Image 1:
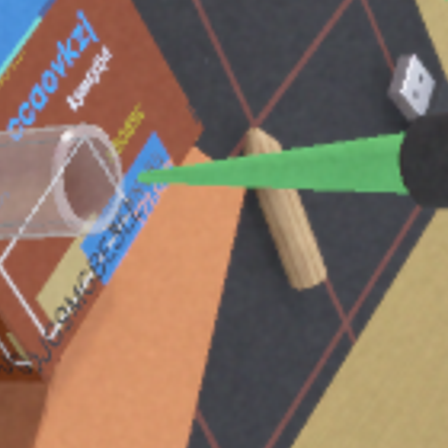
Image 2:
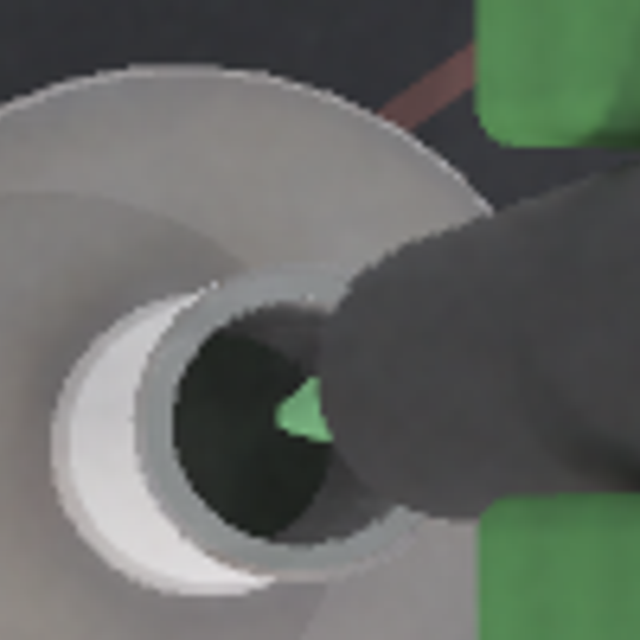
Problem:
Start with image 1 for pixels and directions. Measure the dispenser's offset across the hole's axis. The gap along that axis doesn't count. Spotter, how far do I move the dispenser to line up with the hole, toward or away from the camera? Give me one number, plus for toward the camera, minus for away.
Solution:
+0.8 mm

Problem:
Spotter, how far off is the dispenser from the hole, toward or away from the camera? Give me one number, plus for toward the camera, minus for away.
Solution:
-0.8 mm

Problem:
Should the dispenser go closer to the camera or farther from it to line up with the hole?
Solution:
Closer

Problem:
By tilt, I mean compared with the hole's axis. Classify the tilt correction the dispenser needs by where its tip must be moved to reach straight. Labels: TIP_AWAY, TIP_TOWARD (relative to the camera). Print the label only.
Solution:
TIP_TOWARD
